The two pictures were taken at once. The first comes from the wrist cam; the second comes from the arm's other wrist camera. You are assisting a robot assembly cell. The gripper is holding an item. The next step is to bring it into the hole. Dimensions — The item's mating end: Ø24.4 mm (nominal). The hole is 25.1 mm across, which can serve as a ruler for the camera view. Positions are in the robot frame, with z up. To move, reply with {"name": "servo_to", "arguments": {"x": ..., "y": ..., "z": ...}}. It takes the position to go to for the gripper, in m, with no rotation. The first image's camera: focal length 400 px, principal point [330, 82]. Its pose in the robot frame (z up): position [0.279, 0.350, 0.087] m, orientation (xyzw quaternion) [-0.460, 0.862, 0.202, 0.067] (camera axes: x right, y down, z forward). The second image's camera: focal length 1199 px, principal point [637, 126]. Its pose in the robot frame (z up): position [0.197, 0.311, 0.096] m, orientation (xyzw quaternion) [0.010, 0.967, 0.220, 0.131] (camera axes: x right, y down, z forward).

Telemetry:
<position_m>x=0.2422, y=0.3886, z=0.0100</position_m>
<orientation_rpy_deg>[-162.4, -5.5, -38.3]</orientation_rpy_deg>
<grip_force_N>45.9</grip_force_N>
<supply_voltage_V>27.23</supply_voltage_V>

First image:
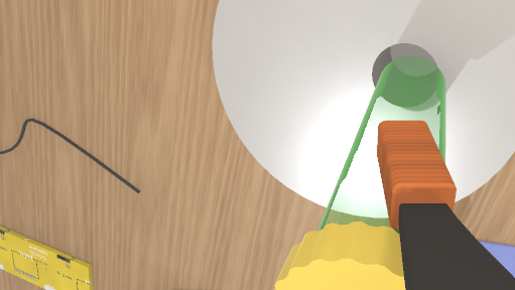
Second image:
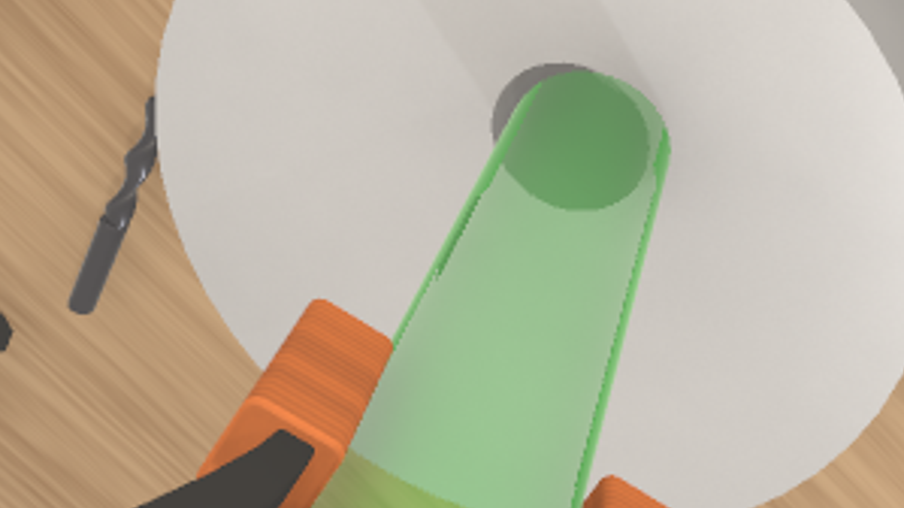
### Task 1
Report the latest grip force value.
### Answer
45.9 N

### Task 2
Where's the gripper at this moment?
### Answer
x=0.2422, y=0.3886, z=0.0100

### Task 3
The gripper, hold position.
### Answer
{"name": "servo_to", "arguments": {"x": 0.2422, "y": 0.3886, "z": 0.0100}}
